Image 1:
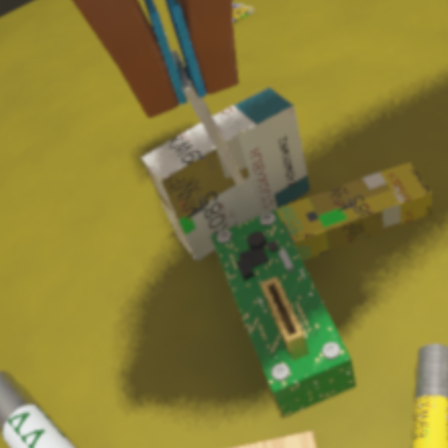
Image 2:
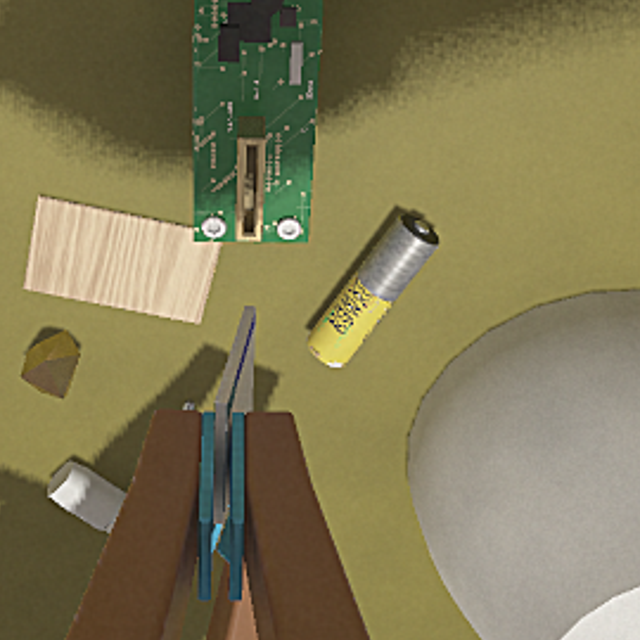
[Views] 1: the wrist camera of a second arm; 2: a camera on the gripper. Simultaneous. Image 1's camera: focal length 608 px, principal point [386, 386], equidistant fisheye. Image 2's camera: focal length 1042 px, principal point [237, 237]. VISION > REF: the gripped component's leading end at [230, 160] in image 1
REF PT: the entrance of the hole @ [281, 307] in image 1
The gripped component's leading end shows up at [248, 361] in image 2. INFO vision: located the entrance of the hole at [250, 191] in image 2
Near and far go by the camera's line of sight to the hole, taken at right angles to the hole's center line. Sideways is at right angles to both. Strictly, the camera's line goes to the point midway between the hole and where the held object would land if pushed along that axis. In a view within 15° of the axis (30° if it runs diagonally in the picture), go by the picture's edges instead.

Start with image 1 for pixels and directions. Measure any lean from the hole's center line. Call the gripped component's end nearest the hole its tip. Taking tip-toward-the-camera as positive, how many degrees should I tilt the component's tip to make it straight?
-4.2 degrees
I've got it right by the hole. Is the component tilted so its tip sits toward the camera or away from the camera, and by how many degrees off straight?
Tip toward the camera, 4.2°
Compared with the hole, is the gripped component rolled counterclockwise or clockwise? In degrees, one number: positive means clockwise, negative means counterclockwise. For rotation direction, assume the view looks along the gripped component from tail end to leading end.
0.0
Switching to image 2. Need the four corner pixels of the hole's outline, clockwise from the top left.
[246, 146], [257, 147], [254, 234], [244, 234]
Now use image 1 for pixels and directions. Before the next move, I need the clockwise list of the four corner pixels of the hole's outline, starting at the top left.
[267, 284], [273, 282], [296, 332], [289, 334]
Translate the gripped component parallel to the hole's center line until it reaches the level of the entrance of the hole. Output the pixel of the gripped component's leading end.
[277, 306]
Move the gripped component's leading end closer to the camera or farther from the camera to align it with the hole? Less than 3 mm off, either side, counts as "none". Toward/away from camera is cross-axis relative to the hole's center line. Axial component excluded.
none
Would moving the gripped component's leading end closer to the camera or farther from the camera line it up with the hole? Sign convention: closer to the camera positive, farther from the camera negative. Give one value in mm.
0.9
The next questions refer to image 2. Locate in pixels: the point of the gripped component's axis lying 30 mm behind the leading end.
[221, 458]
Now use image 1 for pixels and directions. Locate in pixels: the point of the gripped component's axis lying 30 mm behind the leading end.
[182, 74]
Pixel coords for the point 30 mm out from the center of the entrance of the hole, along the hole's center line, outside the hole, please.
[264, 255]
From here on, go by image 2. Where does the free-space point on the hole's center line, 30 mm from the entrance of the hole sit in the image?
[251, 254]
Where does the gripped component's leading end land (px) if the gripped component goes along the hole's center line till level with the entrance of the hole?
[246, 188]
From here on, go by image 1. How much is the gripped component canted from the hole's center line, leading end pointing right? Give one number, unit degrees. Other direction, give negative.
9.5
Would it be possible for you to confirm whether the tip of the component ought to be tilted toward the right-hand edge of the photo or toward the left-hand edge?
It ought to be tilted toward the left-hand edge.
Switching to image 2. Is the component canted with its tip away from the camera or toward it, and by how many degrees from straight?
Tip away from the camera, 5.3°
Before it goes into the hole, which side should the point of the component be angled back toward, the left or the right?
It should be angled back toward the left.
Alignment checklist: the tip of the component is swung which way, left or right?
right
